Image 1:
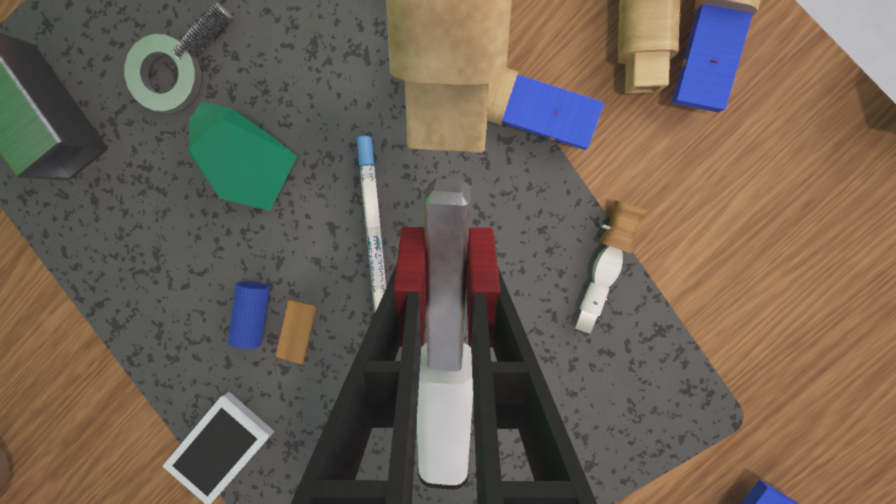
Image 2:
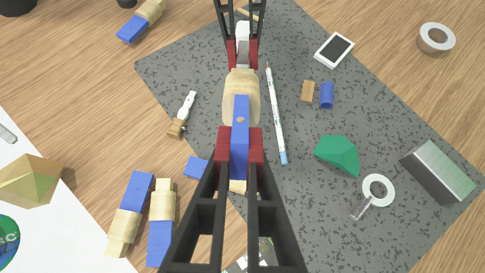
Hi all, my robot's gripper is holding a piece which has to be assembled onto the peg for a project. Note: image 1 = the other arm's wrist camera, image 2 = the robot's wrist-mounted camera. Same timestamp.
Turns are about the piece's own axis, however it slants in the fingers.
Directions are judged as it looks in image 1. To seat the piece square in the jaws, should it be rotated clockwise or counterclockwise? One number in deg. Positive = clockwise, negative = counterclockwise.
0.0
